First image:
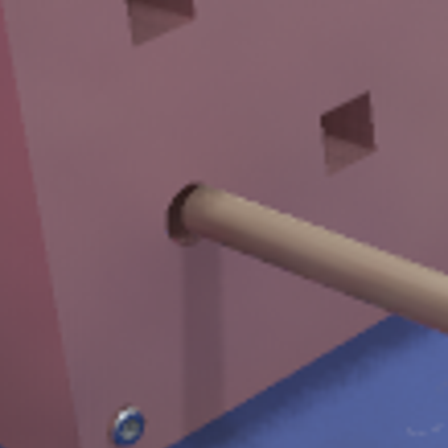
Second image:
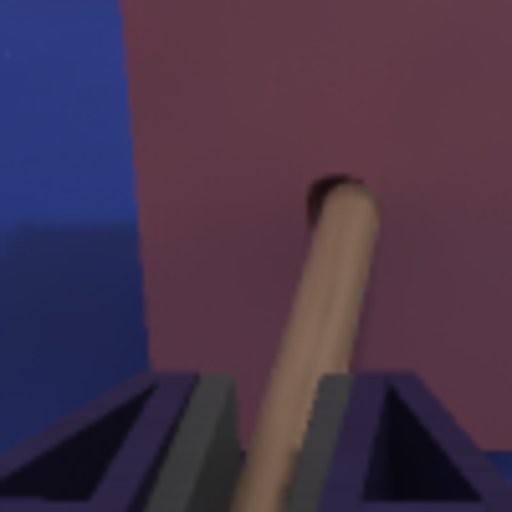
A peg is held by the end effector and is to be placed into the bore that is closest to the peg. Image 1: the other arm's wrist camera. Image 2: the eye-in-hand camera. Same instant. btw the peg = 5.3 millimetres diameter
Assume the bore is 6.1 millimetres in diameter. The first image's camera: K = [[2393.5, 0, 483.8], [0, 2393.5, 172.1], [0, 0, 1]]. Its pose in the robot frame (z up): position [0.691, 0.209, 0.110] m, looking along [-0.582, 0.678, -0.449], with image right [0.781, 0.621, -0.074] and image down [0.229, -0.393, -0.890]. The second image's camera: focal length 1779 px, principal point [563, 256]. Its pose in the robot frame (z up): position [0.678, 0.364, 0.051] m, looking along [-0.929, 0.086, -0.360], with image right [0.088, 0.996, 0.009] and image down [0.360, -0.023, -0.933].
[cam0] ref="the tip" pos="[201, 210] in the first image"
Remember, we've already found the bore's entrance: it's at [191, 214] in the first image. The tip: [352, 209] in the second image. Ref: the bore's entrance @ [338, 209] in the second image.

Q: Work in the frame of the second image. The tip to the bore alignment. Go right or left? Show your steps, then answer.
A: Tip at [352, 209], bore at [338, 209]
Gap along the axis ≈ 0.2 mm
Pushed straight in, it lands at [352, 209]
Its miss has a component of 13.3 px right
Scale that way ≈ 11.0 px/mm
Offset = 13.3 / 11.0 = 1.2 mm
So: left

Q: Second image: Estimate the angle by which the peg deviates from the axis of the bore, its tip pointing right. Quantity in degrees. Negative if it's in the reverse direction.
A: 0
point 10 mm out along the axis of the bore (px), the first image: [256, 241]
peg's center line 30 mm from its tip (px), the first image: [408, 290]
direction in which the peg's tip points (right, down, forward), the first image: [-0.74, -0.25, 0.63]
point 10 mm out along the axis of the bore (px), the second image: [327, 248]
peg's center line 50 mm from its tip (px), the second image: [286, 462]
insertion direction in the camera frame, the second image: [-0.02, -0.36, 0.93]
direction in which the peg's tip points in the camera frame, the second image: [-0.02, -0.35, 0.93]
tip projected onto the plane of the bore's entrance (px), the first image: [200, 209]
